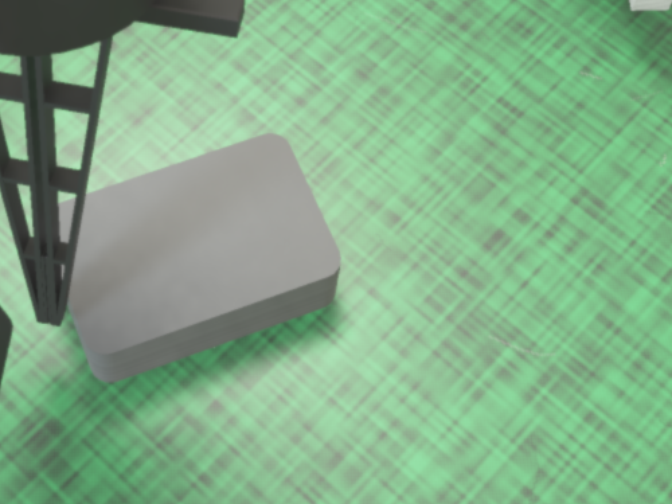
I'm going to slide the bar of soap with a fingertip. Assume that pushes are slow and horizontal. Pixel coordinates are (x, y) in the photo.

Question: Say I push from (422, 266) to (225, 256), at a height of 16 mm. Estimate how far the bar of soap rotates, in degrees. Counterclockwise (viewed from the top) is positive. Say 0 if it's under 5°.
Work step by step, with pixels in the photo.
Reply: In the photo, it goes mostly left.
The center of mass is at (191, 256). Projected to the push's height, it's at (191, 251).
The push's line passes through the center of mass.
Pushing left, through the center of mass, slides it with almost no turn.
Answer: 0
